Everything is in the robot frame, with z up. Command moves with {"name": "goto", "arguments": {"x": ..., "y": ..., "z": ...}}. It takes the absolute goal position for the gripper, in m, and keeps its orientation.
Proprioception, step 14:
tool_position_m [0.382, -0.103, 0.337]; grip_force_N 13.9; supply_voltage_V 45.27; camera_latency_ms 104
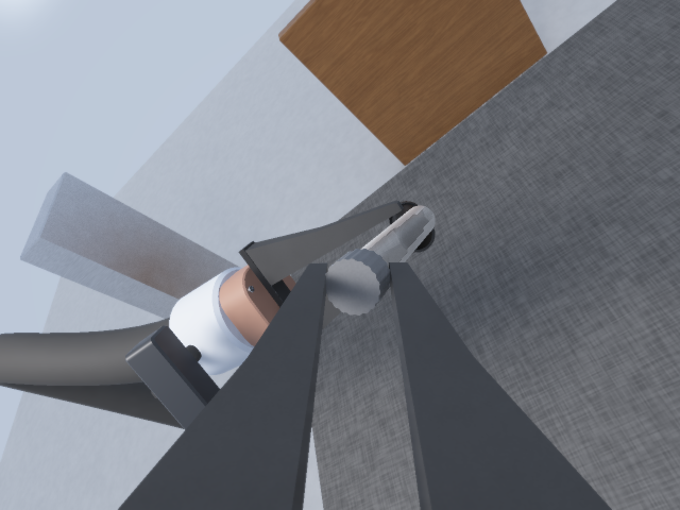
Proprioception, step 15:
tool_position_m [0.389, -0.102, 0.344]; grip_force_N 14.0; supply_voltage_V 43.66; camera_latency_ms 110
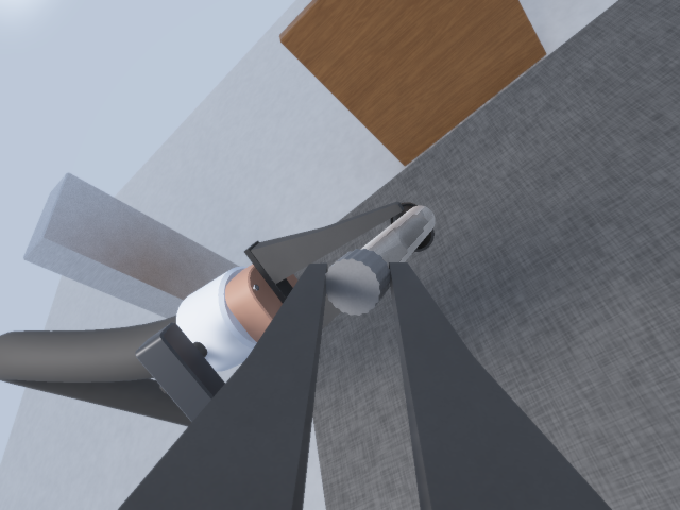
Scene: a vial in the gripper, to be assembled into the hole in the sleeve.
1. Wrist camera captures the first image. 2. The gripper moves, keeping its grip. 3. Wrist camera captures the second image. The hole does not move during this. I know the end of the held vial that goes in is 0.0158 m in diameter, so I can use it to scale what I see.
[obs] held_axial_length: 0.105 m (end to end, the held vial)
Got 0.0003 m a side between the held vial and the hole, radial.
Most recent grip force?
14.0 N
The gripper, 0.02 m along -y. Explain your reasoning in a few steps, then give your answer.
Now at [0.389, -0.102, 0.344]
Move by [0.000, -0.020, 0.000]
x: 0.389 + 0.000 = 0.389
y: -0.102 - 0.020 = -0.122
z: 0.344 + 0.000 = 0.344
So: {"name": "goto", "arguments": {"x": 0.389, "y": -0.122, "z": 0.344}}
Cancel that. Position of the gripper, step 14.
[0.382, -0.103, 0.337]
